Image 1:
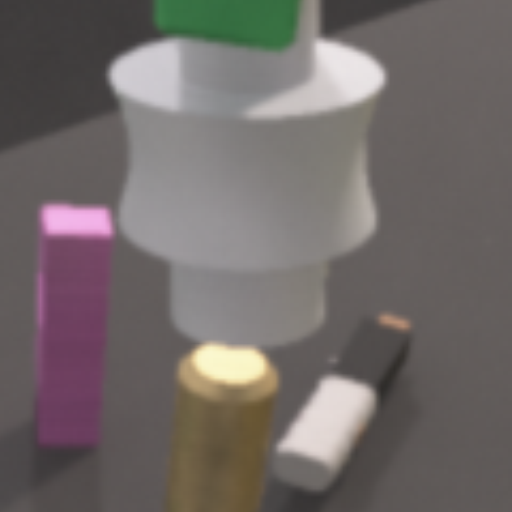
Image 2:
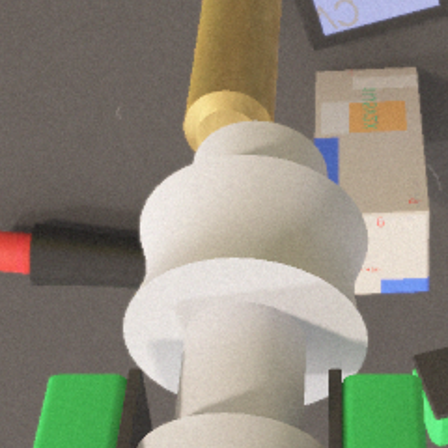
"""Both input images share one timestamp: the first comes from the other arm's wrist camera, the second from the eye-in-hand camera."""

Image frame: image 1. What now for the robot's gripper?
Tilt the held object's back end 7° right, pivoting on its leading end. Shift the held object 1.5 mm left and 5.5 mm to the far side. Then slide it straight on.
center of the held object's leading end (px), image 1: [247, 314]
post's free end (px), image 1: [230, 362]
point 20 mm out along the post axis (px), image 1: [247, 228]
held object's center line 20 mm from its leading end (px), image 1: [247, 165]
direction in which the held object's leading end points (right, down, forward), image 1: [-0.02, 0.85, 0.52]
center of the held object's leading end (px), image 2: [260, 172]
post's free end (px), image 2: [228, 137]
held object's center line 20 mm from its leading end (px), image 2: [251, 275]
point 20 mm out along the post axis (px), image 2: [219, 220]
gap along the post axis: 10.8 mm
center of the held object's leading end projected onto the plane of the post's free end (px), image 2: [263, 129]
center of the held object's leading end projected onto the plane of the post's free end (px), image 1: [238, 385]
